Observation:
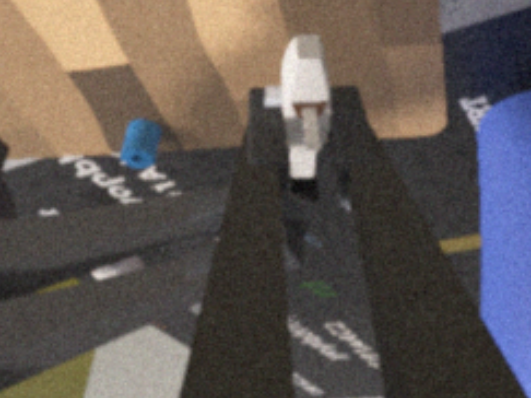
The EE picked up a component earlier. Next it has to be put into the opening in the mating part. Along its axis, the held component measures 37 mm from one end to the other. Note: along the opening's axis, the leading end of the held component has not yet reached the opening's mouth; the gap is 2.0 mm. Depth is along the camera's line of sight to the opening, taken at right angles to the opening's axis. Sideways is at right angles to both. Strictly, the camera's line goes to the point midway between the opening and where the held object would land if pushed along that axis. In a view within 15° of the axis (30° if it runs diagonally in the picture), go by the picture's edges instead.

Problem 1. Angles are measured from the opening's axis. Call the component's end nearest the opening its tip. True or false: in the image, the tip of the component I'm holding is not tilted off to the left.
True
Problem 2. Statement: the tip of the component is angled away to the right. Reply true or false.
true
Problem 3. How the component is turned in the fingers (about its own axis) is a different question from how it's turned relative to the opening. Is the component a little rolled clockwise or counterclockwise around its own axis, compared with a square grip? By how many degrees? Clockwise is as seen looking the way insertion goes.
Can't tell exactly from this view: probably between 12° clockwise and 20° counterclockwise. I'd look again from closer, or from another side.
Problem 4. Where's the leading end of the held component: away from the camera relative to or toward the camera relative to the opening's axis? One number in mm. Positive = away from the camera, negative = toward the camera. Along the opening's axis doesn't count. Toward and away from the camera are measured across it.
+1.9
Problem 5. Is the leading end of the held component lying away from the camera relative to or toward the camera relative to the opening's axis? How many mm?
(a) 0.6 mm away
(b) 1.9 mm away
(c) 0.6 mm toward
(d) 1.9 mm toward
b
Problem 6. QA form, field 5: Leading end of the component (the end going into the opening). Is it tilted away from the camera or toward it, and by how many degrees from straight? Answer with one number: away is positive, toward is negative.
6°
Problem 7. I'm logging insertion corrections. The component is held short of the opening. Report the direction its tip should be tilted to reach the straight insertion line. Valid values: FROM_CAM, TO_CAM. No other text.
TO_CAM
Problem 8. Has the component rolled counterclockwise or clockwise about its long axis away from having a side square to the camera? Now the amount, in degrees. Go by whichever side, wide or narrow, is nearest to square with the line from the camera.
Unclear from this view: probably between 3° clockwise and 29° counterclockwise. A closer look or another angle would help.
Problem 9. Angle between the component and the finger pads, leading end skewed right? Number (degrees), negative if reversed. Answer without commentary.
0
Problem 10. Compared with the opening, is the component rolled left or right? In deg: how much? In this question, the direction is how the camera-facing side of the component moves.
Hard to tell from this view: probably between 16° left and 15° right. A closer look or another angle would help.
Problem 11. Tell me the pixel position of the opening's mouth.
(301,185)
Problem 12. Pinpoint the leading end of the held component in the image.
(301,172)
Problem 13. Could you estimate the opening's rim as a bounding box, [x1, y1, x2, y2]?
[289, 175, 312, 196]
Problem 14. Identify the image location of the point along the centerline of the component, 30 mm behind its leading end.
(306,74)
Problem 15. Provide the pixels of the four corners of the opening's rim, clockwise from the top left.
(289,175), (311,178), (312,196), (290,193)
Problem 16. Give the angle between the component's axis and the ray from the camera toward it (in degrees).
36°
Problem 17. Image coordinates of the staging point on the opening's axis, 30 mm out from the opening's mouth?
(339,88)
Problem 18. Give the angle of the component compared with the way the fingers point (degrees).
73°
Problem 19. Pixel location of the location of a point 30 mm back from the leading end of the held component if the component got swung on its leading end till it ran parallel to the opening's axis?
(340,73)
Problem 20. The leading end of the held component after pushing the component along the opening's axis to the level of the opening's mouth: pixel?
(299,177)
